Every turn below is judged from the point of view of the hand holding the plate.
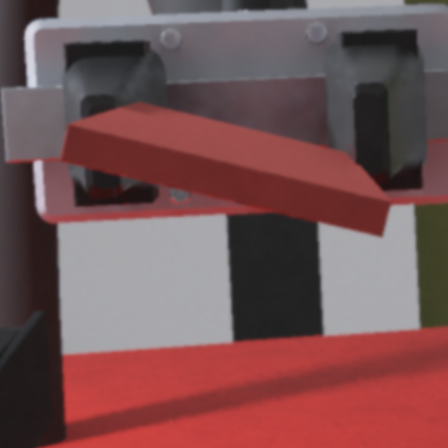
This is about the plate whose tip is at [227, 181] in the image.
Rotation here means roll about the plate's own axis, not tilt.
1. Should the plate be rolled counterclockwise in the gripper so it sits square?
no

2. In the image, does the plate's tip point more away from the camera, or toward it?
toward

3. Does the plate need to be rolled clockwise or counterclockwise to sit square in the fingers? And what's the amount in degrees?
clockwise, 17 degrees
